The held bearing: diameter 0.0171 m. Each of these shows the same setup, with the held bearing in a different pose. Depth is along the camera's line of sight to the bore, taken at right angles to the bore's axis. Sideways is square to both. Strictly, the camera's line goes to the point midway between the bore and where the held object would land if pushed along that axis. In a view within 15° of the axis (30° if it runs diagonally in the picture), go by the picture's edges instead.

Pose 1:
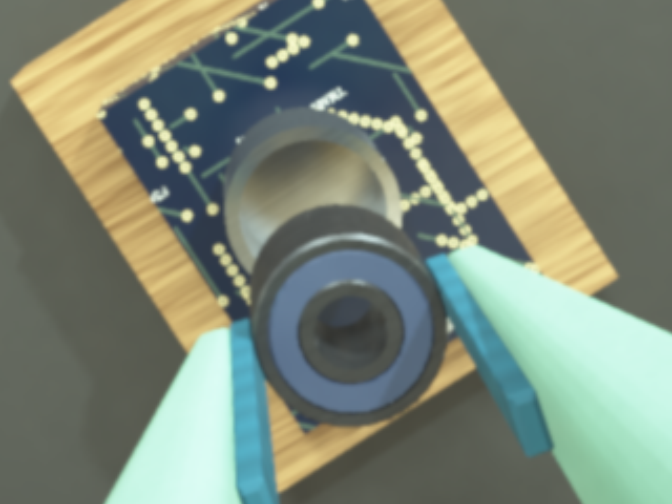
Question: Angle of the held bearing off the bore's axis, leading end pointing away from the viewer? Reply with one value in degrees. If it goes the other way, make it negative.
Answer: 0
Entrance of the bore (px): (313, 213)
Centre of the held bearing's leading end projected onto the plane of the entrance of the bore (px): (312, 214)
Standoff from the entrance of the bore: 18.1 mm

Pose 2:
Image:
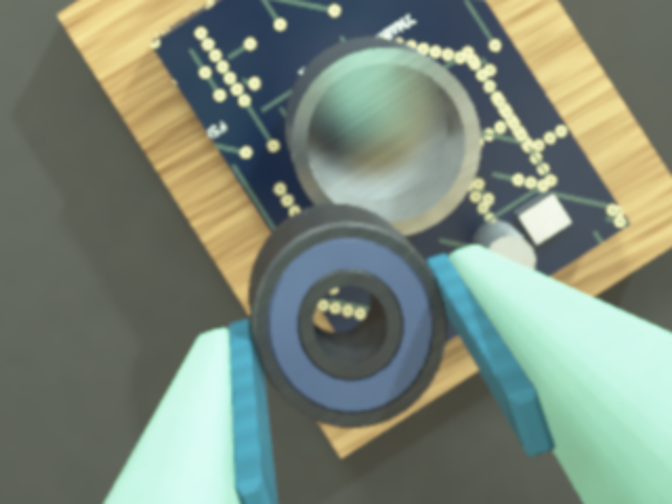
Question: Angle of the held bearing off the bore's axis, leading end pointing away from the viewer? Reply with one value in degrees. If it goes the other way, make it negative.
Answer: 6
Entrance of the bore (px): (386, 142)
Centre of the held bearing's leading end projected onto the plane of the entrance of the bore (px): (320, 243)
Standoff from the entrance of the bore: 11.9 mm

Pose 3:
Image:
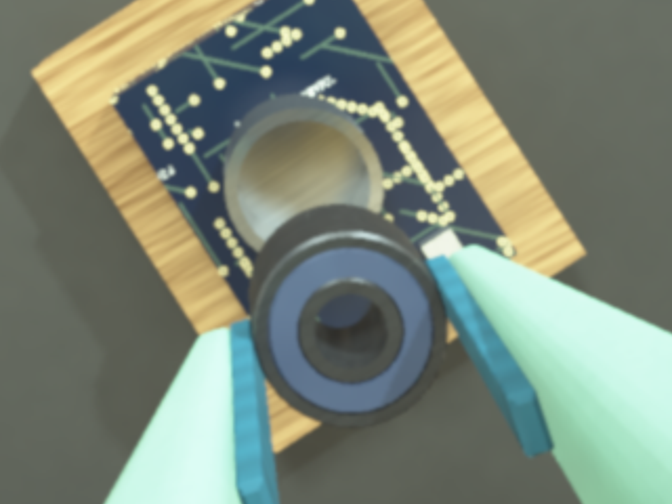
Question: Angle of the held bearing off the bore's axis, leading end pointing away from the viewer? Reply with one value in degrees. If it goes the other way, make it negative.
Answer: 0
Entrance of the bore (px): (304, 187)
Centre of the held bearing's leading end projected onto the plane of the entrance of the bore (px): (304, 187)
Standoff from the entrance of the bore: 28.8 mm

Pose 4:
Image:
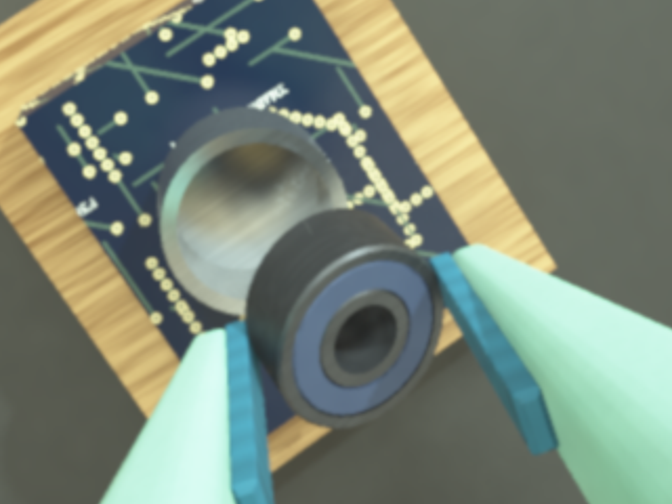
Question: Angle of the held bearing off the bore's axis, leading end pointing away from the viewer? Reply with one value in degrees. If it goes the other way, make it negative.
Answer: -12
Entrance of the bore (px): (255, 221)
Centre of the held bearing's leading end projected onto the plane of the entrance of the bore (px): (297, 234)
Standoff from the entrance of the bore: 12.3 mm
